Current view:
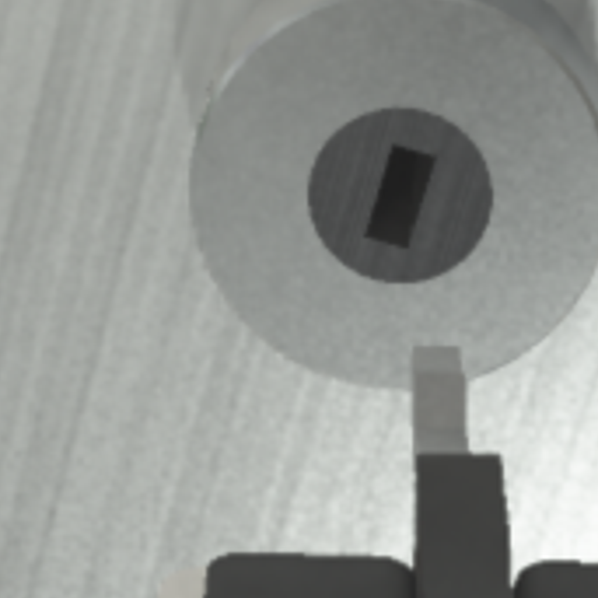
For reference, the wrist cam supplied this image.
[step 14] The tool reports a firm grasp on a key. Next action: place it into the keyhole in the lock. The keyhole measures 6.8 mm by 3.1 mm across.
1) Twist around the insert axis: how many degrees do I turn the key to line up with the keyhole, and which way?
15°, clockwise
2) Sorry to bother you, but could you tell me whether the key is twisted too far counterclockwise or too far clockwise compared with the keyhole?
Counterclockwise
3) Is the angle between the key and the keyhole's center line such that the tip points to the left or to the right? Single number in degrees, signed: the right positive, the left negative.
-3
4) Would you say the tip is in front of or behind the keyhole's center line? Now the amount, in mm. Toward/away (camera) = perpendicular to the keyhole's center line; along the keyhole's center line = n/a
3.2 mm in front
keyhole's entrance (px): [400, 196]
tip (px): [435, 362]
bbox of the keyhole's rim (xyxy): [363, 143, 436, 249]
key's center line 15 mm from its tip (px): [443, 475]
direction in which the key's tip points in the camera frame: [0.00, -0.44, 0.90]
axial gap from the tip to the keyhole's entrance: 36.5 mm
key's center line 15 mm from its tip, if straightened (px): [429, 474]
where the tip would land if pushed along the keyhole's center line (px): [446, 153]
